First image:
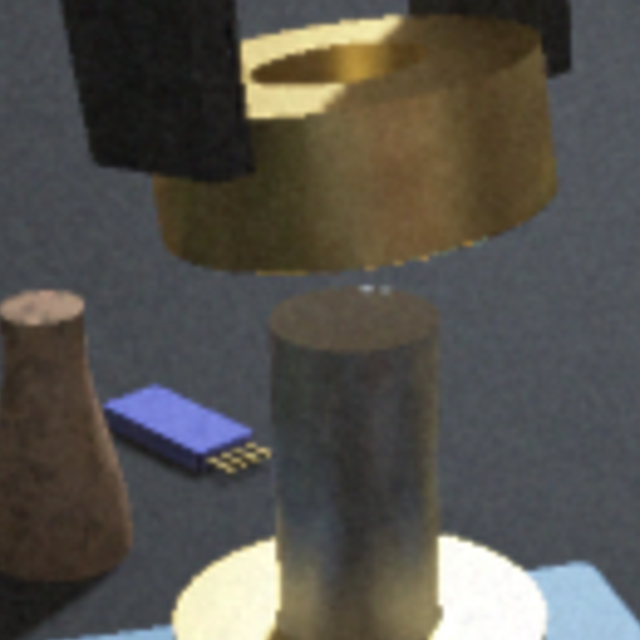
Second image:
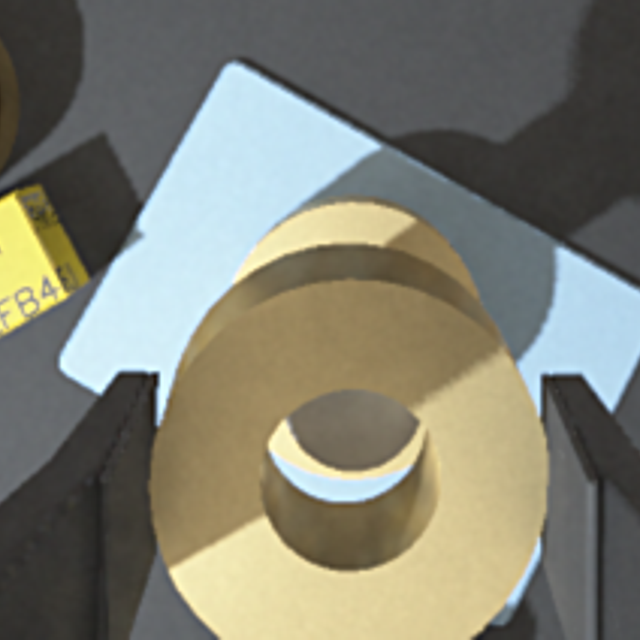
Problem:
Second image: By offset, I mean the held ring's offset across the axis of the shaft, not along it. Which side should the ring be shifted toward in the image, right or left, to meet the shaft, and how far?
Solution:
Right, 1 mm
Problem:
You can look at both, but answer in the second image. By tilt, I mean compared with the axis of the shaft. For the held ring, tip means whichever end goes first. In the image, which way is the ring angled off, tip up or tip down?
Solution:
Tip up
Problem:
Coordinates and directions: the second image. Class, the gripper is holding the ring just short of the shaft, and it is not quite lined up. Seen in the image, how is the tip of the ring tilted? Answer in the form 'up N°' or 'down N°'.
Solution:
up 7°
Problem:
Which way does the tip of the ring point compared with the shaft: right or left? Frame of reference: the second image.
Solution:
Left
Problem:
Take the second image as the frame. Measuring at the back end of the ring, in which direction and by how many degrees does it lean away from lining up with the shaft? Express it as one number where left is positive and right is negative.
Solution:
-2°
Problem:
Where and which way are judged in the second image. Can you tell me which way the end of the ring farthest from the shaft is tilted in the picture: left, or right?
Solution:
Right
